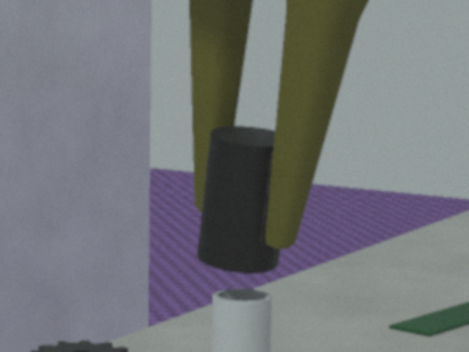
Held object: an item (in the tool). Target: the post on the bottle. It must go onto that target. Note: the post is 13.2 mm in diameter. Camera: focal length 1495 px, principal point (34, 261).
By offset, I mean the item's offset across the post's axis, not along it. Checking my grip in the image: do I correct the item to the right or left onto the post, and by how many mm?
Right, 1.3 mm
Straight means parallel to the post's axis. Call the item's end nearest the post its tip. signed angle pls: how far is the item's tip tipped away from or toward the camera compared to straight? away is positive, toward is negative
+5.9°
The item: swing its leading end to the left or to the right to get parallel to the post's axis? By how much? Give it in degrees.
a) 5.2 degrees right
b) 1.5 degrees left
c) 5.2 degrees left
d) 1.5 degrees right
a
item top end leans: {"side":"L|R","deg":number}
{"side":"R","deg":5.2}
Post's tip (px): (242, 295)
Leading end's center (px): (237, 260)
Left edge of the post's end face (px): (212, 294)
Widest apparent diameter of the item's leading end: 82 px
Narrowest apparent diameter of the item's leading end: 24 px
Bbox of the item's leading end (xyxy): [196, 247, 278, 273]
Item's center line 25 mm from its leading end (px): (250, 152)
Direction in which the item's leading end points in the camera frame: [-0.07, 0.95, 0.31]
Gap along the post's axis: 7.5 mm
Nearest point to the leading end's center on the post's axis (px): (243, 262)
